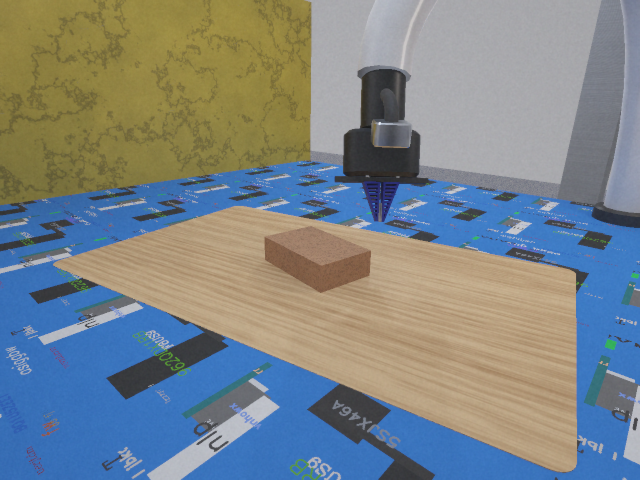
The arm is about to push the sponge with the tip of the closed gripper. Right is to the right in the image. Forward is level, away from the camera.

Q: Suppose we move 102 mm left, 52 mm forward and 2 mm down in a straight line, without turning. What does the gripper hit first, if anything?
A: Nothing
